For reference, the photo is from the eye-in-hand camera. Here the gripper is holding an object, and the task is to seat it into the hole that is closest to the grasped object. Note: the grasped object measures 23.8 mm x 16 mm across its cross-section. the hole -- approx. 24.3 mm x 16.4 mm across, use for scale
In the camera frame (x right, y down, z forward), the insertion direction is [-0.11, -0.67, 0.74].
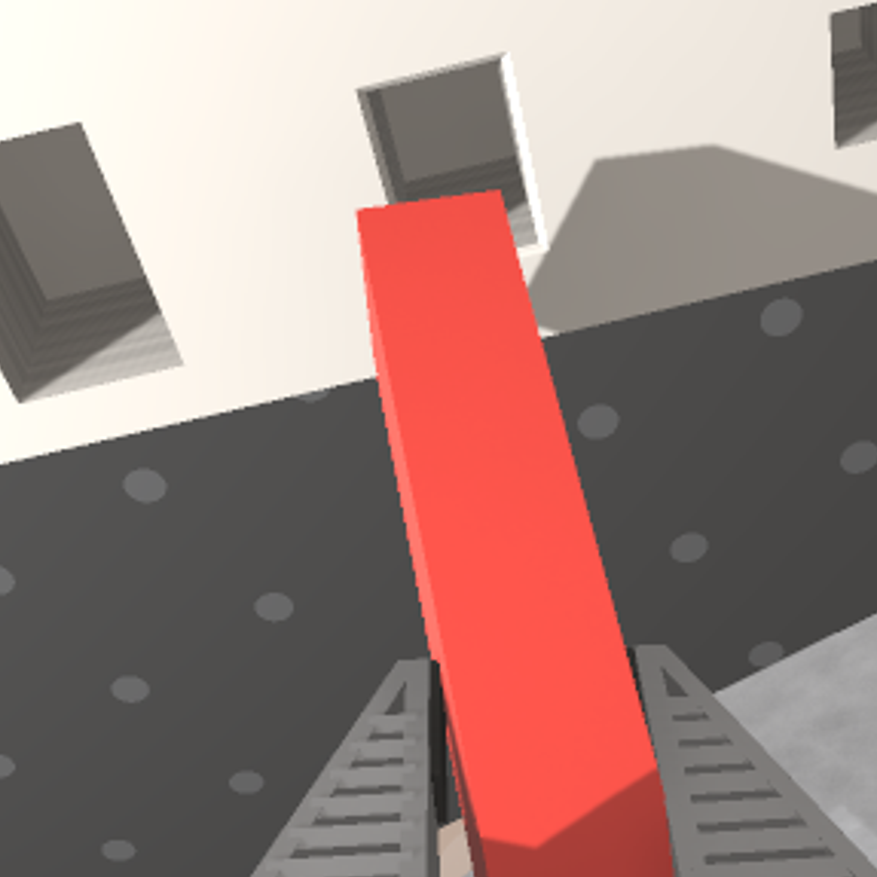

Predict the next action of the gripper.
Swing the object's rear end 3° to the left and 18° nearer to the camera, pivoting on its tip. Turn it 9° anticlockwise, as seen from its rear end. Move the object 5 mm to the right and 5 mm nearer to the camera. Then guide it straight in.
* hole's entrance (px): (457, 174)
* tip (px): (432, 276)
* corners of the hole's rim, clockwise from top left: (365, 94), (502, 61), (540, 246), (416, 276)
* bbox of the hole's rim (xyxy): [365, 61, 540, 276]
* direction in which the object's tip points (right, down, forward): [-0.20, -0.85, 0.49]
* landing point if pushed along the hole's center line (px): (424, 215)
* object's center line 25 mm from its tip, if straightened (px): (449, 395)
